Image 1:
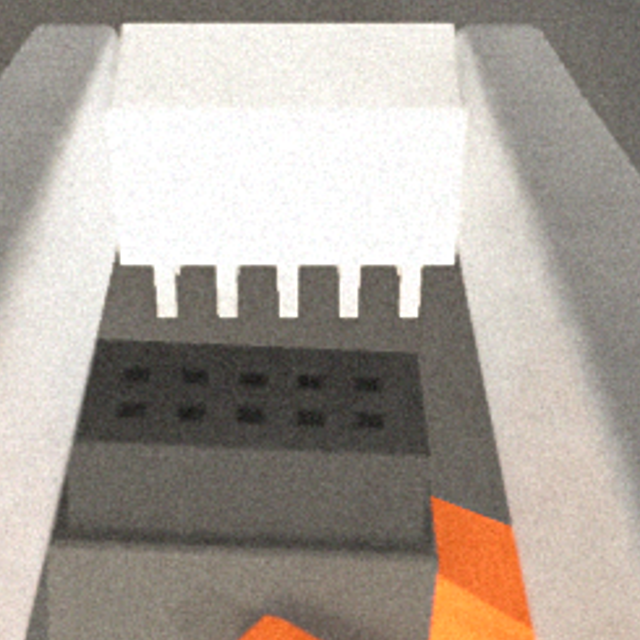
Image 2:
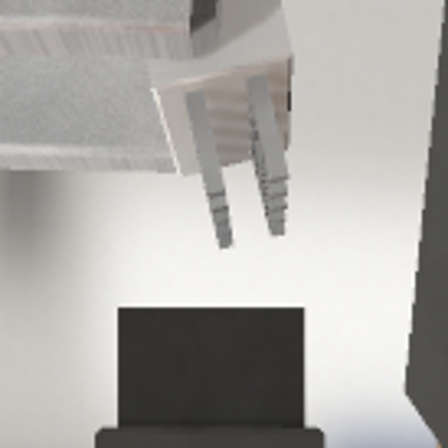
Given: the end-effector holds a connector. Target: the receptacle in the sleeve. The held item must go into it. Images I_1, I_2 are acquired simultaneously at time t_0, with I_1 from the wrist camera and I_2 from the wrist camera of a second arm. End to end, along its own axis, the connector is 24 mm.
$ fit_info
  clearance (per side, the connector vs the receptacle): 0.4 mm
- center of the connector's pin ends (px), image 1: [288, 288]
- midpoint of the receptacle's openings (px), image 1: [251, 394]
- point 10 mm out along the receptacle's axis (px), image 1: [257, 296]
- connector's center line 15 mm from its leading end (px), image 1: [287, 156]
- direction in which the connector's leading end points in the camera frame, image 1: [0.00, 0.80, 0.60]
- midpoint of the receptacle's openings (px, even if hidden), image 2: [218, 322]
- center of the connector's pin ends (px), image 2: [250, 216]
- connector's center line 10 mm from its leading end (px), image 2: [224, 106]
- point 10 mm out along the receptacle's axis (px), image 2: [219, 211]
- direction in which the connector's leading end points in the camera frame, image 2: [0.22, 0.97, -0.06]
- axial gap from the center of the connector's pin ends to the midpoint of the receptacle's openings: 9.1 mm
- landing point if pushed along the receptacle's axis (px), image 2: [250, 320]
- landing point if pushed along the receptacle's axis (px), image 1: [282, 376]

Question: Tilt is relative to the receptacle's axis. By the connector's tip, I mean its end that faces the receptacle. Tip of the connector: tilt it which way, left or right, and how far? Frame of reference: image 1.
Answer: 3.0° to the left

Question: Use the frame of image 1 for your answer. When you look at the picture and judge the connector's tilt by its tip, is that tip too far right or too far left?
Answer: The tip is too far right.

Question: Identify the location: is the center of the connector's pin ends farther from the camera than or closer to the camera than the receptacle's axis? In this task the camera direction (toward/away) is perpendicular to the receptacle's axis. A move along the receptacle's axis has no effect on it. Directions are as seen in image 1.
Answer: farther

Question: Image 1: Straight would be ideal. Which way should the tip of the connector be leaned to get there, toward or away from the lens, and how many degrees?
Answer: Toward the lens, 13.5°

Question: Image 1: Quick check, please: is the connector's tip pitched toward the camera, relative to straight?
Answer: No

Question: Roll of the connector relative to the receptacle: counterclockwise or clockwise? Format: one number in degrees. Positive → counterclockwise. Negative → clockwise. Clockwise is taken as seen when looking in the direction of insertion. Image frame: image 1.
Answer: 0.0

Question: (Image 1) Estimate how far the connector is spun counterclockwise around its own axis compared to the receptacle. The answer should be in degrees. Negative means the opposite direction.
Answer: 0.0

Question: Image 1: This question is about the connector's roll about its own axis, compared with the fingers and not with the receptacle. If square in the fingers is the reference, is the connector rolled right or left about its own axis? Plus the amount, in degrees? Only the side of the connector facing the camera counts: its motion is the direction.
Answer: 0.0°
